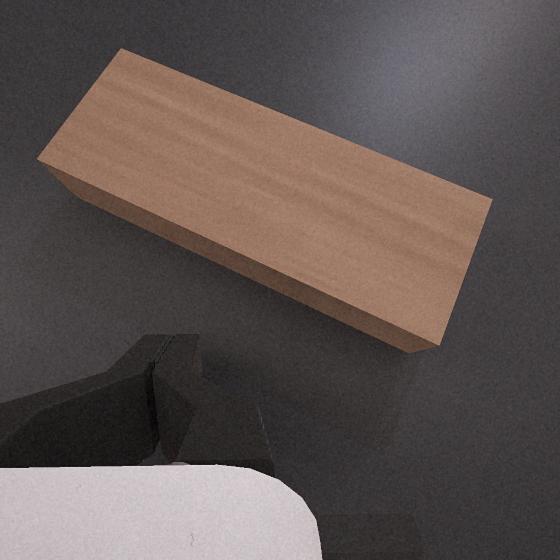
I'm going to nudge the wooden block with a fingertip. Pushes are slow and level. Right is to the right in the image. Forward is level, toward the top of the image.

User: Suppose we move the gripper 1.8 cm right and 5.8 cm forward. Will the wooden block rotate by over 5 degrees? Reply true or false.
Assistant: true
